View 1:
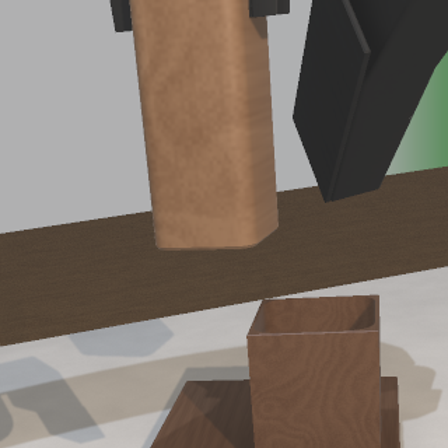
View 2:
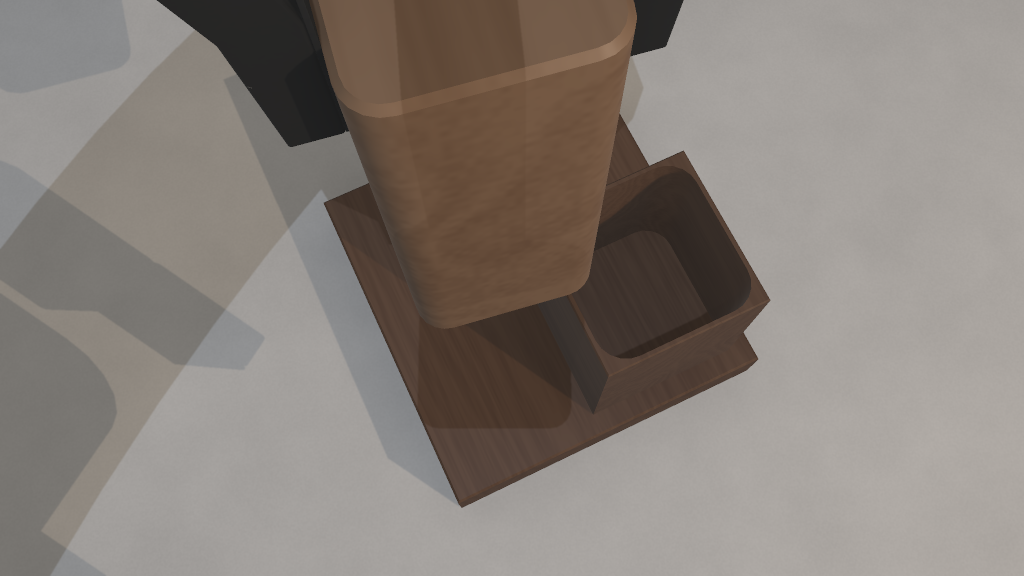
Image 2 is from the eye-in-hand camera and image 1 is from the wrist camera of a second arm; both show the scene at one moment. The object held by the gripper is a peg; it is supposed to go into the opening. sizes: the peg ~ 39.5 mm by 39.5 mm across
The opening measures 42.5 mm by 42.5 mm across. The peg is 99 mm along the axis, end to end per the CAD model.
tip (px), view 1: [218, 238]
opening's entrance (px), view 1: [316, 313]
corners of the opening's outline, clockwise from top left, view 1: [265, 300], [375, 295], [374, 329], [250, 333]
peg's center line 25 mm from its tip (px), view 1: [212, 171]
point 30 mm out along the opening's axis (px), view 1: [312, 231]
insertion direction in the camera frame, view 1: [0.10, 0.92, 0.39]
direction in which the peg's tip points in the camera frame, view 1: [0.09, 0.92, 0.38]
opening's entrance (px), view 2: [647, 259]
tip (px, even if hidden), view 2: [487, 231]
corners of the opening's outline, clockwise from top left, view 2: [534, 222], [681, 156], [763, 297], [610, 369]
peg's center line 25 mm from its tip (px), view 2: [482, 186]
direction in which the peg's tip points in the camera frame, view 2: [0.02, 0.31, 0.95]
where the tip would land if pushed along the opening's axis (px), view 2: [490, 268]
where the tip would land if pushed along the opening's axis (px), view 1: [224, 306]
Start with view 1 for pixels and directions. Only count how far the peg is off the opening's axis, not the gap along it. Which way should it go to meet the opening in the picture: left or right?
Right
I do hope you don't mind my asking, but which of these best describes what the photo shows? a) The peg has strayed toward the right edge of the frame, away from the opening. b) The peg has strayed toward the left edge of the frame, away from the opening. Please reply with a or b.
b
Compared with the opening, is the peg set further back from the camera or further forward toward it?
Further back
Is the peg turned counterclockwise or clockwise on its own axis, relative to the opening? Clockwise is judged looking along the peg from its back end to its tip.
clockwise
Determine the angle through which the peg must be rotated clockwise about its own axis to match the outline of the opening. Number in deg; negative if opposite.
-9
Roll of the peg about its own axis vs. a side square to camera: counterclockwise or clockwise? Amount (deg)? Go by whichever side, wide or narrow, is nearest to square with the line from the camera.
19 degrees clockwise
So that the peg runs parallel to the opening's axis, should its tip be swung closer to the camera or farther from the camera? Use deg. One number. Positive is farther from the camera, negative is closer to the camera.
1
